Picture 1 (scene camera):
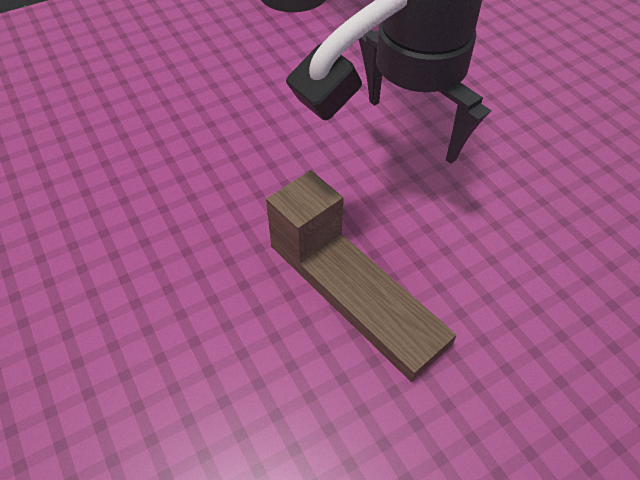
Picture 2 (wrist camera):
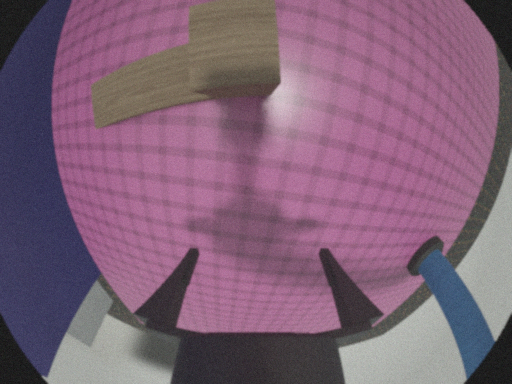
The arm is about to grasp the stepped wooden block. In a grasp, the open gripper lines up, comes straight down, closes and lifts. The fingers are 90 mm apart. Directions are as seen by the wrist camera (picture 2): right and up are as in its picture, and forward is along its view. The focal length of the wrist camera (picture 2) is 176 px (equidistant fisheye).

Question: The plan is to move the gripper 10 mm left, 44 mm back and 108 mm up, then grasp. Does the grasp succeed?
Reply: Yes

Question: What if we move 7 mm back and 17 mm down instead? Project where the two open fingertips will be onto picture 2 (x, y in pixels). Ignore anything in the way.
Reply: [198, 274] and [320, 275]

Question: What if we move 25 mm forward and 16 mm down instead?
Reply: [208, 258] and [308, 258]

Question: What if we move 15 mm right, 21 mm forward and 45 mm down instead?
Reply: [225, 288] and [321, 285]

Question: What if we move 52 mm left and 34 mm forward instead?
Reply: [162, 235] and [250, 240]

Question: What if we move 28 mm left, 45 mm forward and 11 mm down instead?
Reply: [187, 244] and [275, 247]

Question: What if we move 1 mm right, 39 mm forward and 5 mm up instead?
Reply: [212, 232] and [306, 233]

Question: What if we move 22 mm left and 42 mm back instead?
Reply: [143, 268] and [305, 279]

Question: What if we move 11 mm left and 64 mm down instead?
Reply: [195, 314] and [298, 317]
